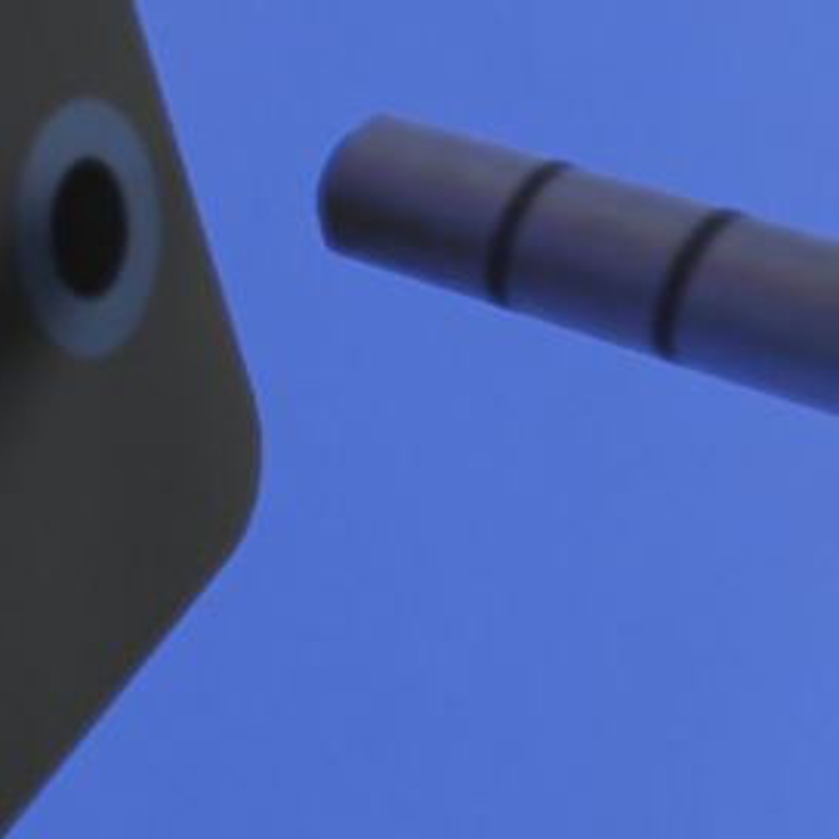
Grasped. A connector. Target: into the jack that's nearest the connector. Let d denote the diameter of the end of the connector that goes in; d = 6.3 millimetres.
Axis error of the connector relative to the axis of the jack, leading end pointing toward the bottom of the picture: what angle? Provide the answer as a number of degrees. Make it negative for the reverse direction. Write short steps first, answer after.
Leading end at (346, 178)
20 mm back along its center line: (778, 310)
If it were straight, that would be at (818, 134)
The difference has a component of 172.6 px toward the bottom of the picture
At about 25.68 px/mm, that's 172.6 / 25.68 = 6.7 mm
Its rear end leans asin(6.7 / 20) = 20° that way, so its leading end points toward the top of the picture
Answer: -20
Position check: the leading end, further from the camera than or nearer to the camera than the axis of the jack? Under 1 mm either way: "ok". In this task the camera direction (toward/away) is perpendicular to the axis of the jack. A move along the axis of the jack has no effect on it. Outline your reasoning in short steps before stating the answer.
Leading end at (346, 178), jack at (88, 228)
Gap along the axis ≈ 10.2 mm
Pushed straight in, it lands at (144, 197)
Its miss has a component of 56.7 px further from the camera
Scale that way ≈ 12.0 px/mm
Offset = 56.7 / 12.0 = 4.7 mm
Answer: Further
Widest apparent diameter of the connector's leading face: 105 px
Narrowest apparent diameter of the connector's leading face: 49 px
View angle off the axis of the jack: 57°
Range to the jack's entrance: 14.3 cm
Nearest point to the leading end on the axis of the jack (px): (291, 211)
